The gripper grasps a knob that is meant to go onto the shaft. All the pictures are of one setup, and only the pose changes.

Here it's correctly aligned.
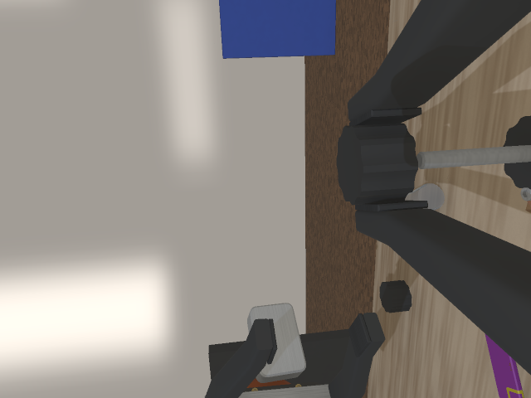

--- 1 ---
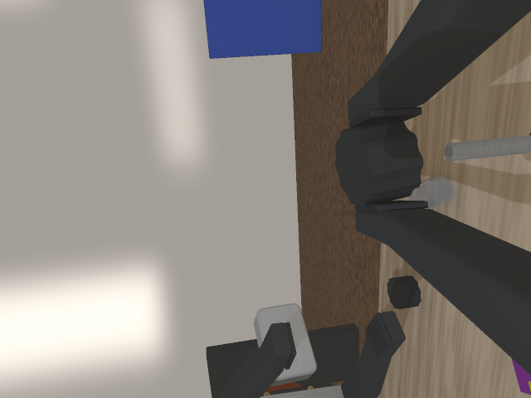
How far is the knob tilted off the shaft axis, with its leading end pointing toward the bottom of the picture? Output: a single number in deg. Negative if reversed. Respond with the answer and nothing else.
-6
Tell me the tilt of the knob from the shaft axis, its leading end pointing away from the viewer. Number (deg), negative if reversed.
4
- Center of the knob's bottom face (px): [398, 158]
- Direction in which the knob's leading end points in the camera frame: [0.96, -0.21, 0.20]
